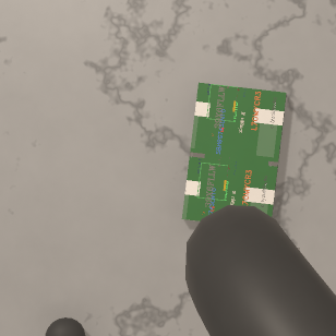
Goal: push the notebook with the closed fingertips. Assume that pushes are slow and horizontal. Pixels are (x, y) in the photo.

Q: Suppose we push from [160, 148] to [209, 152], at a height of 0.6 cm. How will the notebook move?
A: It slides along with almost no turn.
